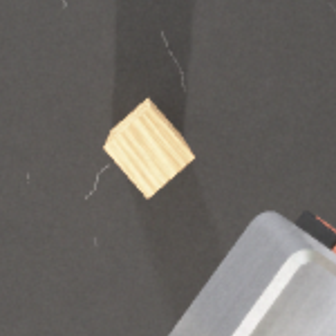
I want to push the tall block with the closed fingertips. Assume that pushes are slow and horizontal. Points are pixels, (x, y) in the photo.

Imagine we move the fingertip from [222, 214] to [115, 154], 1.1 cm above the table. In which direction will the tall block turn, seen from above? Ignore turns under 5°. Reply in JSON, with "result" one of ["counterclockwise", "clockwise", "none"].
{"result": "clockwise"}
